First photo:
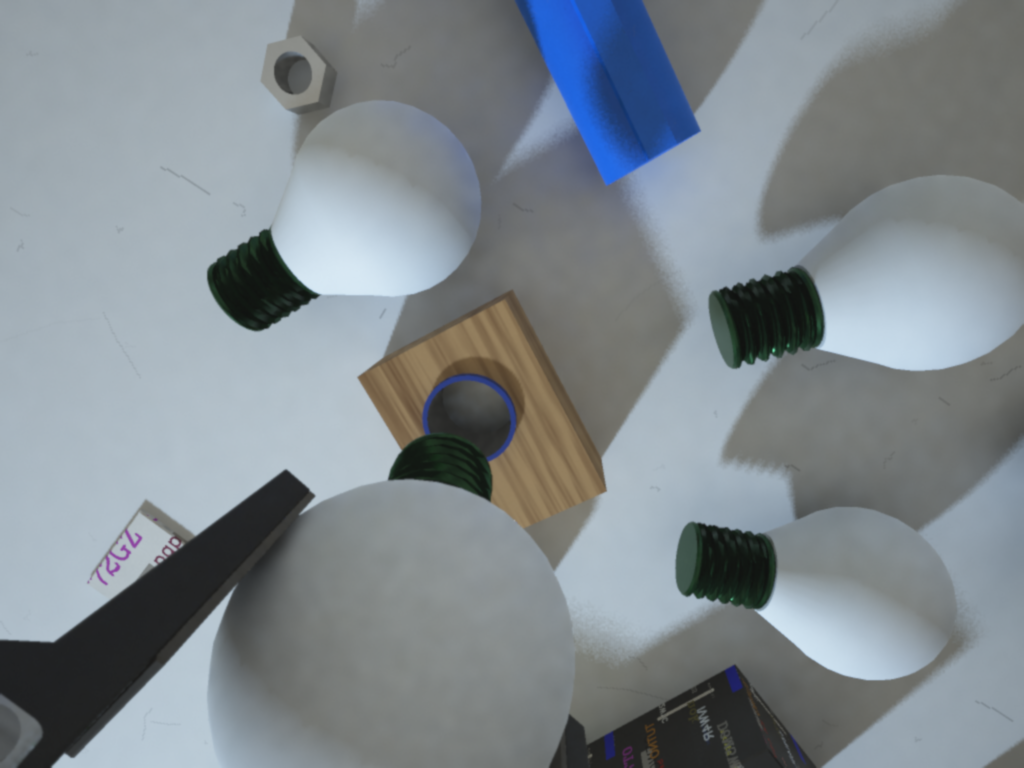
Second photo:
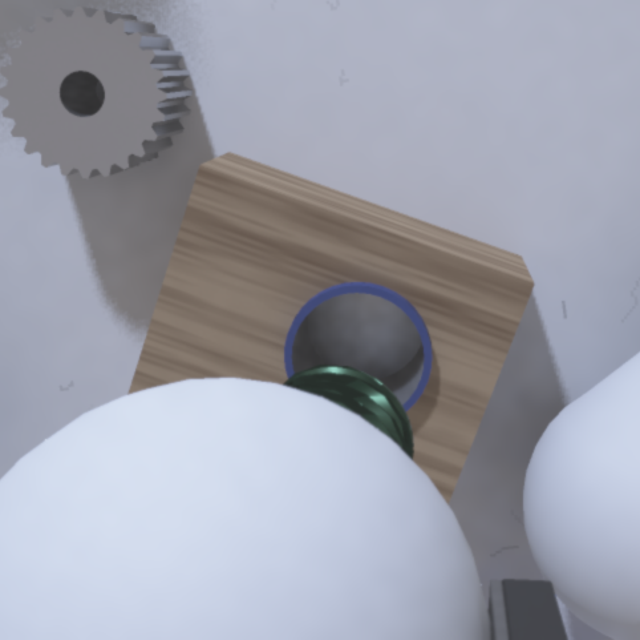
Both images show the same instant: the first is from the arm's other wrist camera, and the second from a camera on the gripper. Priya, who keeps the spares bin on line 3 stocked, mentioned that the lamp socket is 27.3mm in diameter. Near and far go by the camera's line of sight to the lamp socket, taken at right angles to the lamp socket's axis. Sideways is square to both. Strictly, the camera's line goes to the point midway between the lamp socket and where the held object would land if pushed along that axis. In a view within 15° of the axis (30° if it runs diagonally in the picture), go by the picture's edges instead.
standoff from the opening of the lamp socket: 43.1 mm
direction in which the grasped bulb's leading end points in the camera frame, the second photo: [0.14, -0.17, 0.97]
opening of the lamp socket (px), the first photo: (468, 421)
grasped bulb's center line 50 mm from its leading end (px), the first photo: (410, 615)
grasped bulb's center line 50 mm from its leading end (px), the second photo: (242, 610)
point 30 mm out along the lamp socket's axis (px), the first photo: (452, 456)
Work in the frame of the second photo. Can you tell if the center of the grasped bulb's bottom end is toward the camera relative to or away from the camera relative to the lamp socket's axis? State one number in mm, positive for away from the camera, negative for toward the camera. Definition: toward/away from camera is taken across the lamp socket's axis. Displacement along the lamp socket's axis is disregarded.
0.0
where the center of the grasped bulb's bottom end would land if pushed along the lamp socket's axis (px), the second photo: (357, 357)
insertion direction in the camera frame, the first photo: [0.07, -0.27, 0.96]
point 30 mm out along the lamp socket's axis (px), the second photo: (344, 410)
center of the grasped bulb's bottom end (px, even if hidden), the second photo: (337, 439)
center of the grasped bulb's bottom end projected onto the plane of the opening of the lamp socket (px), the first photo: (468, 421)
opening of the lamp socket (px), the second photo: (357, 357)
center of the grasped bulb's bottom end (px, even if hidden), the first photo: (442, 476)
